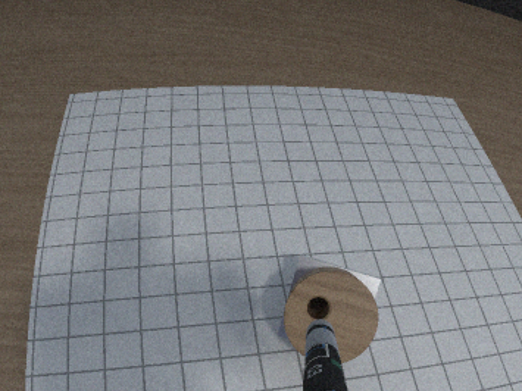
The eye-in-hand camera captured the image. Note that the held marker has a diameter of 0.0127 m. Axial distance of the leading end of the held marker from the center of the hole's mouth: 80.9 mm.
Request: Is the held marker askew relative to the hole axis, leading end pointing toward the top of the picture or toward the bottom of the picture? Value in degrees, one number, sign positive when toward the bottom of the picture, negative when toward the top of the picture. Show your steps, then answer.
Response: Leading end at x=320, y=332
50 mm back along its center line: x=322, y=359
If it were straight, that would be at x=322, y=359
The difference has a component of 0.0 px toward the top of the picture
At about 2.7 px/mm, that's 0.0 / 2.7 = 0.0 mm
Its back end leans asin(0.0 / 50) = 0° that way
=> 0
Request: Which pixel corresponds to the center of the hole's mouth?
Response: x=318, y=308
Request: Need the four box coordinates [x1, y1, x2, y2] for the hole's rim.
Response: [307, 297, 329, 319]
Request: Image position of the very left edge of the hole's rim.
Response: x=306, y=308
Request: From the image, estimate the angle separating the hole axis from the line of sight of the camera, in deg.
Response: 8
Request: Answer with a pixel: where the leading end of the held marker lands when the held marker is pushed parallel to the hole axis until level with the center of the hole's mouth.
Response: x=318, y=307
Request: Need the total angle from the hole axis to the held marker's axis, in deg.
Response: 0
